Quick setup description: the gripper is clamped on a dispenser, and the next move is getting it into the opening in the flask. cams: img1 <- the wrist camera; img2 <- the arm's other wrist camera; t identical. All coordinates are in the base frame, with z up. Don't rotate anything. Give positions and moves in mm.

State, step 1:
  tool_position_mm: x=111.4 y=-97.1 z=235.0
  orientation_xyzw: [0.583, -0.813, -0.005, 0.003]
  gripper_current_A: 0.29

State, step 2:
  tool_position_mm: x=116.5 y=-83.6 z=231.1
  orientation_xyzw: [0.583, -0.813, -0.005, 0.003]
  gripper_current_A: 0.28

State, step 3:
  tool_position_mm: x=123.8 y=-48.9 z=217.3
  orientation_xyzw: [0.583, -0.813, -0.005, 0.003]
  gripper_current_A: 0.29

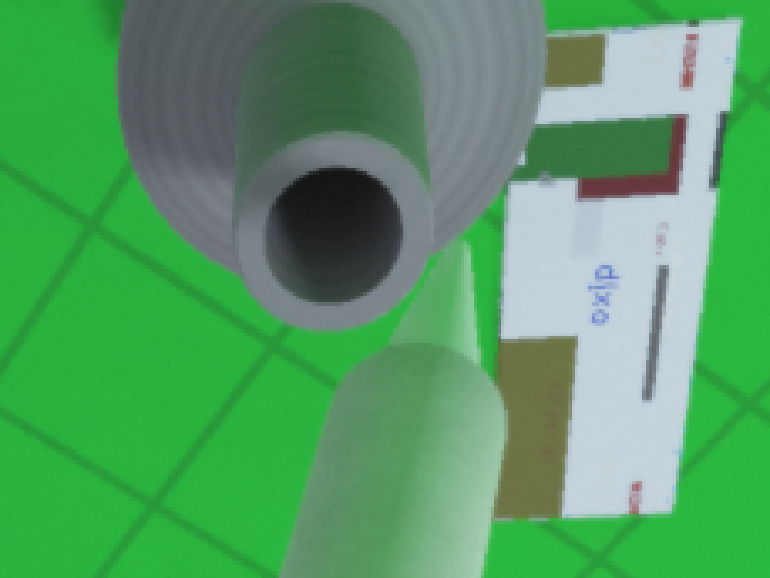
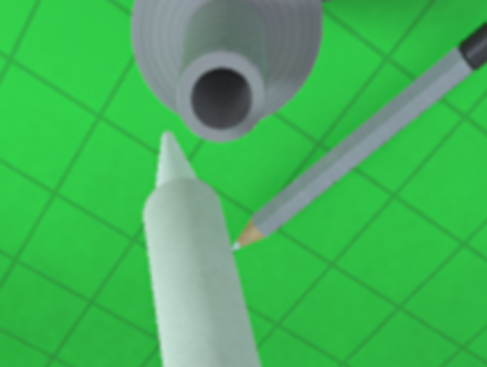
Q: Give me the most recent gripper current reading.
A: 0.29 A
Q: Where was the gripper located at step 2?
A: x=116.5 y=-83.6 z=231.1
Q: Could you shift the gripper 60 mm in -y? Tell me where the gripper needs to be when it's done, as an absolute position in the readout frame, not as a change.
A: x=123.8 y=-108.9 z=217.3
